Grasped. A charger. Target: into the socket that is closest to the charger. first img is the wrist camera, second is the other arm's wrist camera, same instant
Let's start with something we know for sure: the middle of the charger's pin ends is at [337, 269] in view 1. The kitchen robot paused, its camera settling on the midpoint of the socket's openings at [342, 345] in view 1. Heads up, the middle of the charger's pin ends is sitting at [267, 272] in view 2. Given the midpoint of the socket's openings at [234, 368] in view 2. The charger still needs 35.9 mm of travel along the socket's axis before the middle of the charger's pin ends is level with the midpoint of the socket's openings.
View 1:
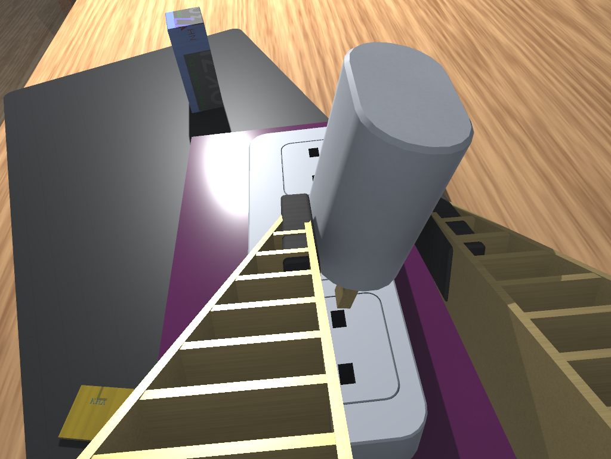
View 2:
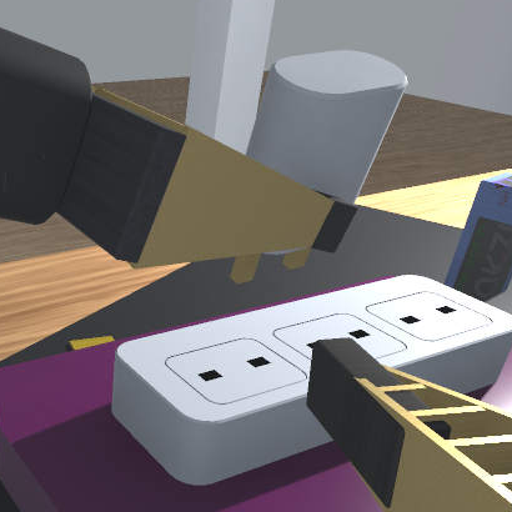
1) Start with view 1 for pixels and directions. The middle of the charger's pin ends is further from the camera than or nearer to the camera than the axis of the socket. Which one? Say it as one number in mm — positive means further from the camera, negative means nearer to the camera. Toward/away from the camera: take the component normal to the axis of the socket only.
6.4

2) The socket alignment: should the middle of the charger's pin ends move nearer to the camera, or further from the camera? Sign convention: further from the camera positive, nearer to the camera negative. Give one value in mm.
-6.4

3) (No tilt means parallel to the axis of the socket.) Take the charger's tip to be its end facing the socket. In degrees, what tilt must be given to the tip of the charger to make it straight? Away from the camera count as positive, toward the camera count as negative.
-2°

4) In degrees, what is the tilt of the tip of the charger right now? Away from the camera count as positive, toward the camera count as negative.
+2°

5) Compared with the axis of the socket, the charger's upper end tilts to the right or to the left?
Right

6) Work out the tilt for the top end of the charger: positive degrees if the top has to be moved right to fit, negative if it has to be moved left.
-14°
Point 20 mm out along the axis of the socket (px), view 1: [341, 314]
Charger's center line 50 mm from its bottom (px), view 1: [385, 145]
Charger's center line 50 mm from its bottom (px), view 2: [320, 127]
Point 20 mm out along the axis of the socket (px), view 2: [243, 318]
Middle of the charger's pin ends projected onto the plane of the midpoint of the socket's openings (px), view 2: [248, 364]
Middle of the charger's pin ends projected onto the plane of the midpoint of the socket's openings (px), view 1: [340, 329]

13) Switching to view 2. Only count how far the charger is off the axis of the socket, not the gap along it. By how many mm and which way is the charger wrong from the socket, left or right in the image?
4.7 mm right

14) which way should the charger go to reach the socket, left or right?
left

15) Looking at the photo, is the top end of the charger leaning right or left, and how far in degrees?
Right, 7°
